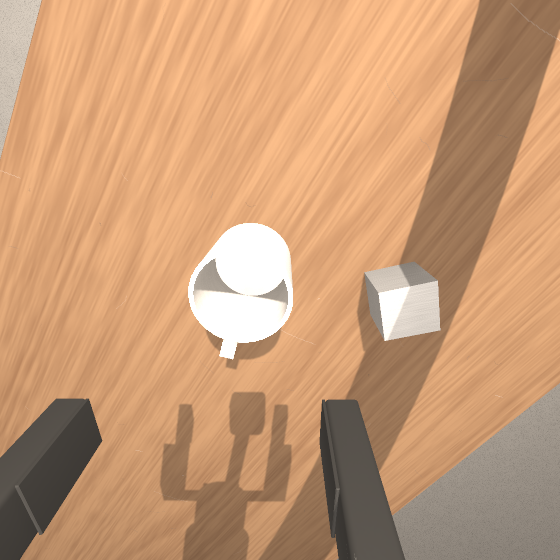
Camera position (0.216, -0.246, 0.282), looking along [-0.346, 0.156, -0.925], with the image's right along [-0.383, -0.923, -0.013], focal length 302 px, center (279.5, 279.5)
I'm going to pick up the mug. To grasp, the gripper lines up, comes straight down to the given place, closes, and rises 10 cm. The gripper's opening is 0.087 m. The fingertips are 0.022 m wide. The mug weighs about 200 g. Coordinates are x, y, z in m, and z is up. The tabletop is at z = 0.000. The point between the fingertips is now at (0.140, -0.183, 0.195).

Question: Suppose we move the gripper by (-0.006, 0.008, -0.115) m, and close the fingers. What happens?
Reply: It's held firmly, and lifts cleanly.
